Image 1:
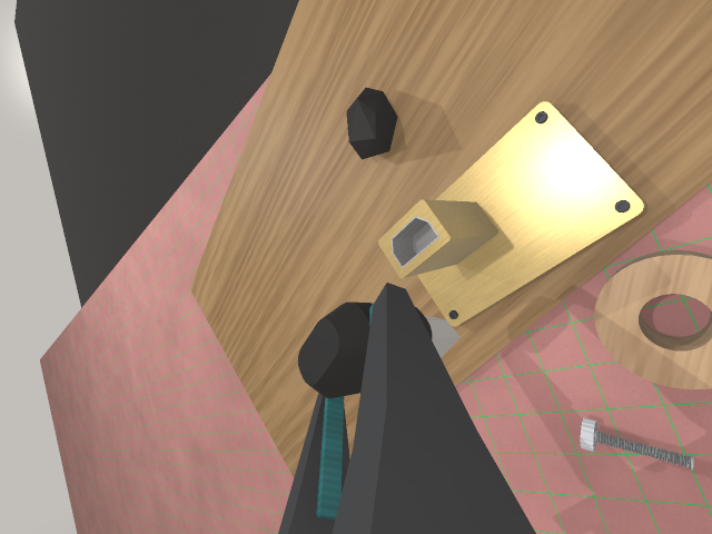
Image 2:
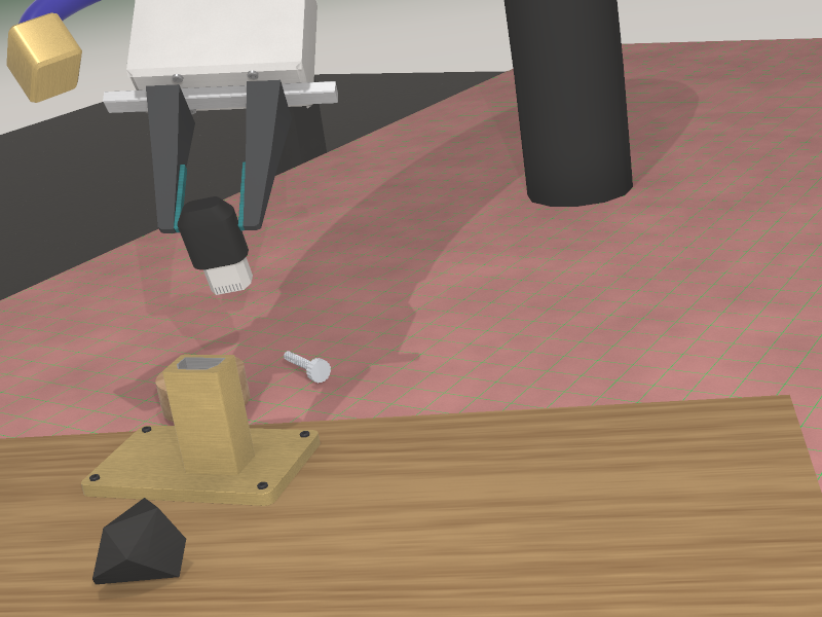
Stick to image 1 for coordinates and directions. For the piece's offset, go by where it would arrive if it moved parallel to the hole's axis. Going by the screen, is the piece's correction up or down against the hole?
The correction is up on the screen.
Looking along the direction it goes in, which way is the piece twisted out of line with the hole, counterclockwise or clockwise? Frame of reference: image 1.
It's twisted 15° counterclockwise out of line.
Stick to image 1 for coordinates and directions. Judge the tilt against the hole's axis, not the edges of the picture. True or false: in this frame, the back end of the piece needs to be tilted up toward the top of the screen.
False
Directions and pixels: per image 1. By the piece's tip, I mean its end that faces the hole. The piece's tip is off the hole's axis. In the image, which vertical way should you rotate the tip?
Up
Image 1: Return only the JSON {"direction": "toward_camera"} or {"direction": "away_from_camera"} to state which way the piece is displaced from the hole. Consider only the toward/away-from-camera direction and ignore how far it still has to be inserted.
{"direction": "toward_camera"}
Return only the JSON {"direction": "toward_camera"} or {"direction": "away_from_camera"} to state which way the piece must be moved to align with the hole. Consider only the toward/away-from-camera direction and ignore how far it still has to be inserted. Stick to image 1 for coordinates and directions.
{"direction": "away_from_camera"}
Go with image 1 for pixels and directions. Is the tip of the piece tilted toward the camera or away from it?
toward
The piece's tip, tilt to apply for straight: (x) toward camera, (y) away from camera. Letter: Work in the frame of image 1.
y
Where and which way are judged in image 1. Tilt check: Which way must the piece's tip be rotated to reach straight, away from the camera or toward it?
The tip must be rotated 3° away from the camera.
